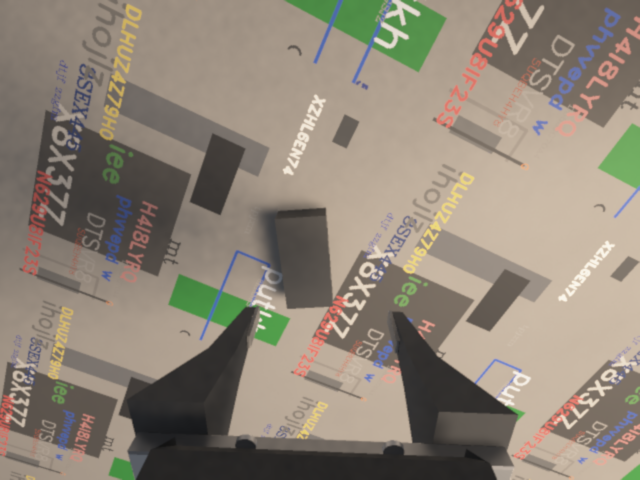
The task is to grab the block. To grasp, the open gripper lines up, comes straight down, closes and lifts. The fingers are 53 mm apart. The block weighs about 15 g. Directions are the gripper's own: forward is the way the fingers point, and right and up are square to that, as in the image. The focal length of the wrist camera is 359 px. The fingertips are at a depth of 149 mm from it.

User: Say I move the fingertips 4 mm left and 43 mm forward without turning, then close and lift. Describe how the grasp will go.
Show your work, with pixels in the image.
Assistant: Open fingertips: (267, 264) and (368, 268)
Their height above the table: 6 mm
Way in: clear.
The fingers overlap it by 6 mm from their tips.
Width at the pads: 25 mm
Once gripped, the pads press on it about 5° from head-on.
Weight: about 15 g
Center of mass: (306, 259), 4 mm horizontally from the middle of where it's gripped
The pads can hold that.
Answer: It's held firmly, and lifts cleanly.

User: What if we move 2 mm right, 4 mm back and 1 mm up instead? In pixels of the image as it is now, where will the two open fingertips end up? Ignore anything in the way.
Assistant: (262, 316) and (394, 321)

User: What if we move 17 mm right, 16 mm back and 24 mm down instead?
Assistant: (297, 388) and (430, 393)
